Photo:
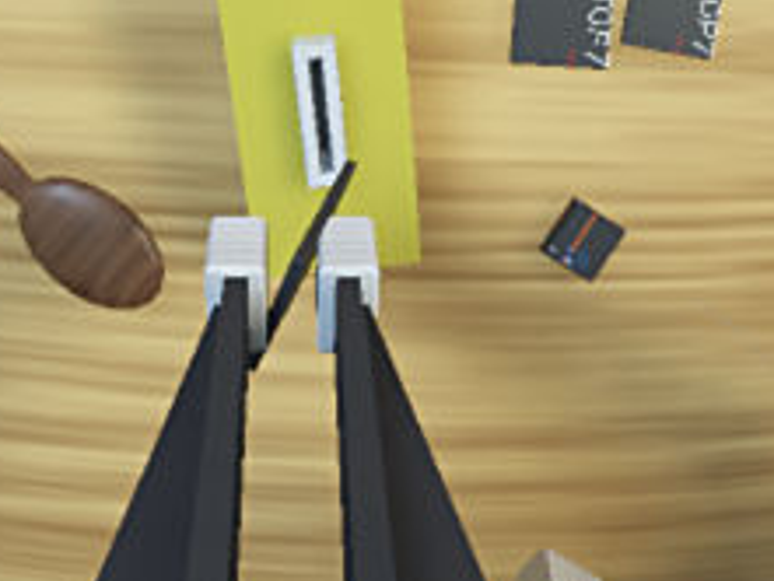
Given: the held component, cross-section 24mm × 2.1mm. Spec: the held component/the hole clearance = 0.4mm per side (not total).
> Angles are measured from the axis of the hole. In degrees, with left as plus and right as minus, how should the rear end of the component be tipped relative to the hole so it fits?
-16.5°

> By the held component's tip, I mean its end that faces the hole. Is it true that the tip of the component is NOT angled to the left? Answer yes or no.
yes

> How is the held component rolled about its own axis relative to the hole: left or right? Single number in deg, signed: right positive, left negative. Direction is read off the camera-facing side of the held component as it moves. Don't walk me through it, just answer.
26.5

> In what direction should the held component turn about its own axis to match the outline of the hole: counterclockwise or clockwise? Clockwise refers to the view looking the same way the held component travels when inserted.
counterclockwise

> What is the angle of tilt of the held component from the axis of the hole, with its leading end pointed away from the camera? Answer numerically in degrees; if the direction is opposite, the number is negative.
-1.5

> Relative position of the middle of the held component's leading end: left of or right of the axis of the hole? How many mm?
0.5 mm right

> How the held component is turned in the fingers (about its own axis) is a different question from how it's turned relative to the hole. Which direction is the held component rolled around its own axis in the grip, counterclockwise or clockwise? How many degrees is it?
19.6° clockwise

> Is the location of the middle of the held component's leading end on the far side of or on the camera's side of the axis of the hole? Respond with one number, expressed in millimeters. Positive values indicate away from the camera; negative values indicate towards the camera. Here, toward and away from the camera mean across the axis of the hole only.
7.2
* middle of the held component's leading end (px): (328, 214)
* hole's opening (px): (321, 118)
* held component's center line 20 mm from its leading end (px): (295, 275)
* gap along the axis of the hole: 25.9 mm
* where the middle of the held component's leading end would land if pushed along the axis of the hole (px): (325, 152)
